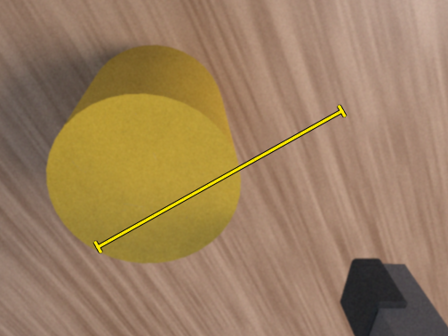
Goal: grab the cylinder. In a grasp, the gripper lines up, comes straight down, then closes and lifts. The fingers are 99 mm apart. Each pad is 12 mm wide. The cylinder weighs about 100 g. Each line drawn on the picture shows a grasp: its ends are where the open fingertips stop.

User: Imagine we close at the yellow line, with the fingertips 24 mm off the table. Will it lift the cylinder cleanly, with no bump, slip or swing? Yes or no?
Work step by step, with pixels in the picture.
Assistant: Open fingertips: (97, 247) and (341, 111)
Way in: clear.
The fingers overlap it by 31 mm from their tips.
They meet a corner or a slope.
That's too steep for friction to hold.
Answer: No
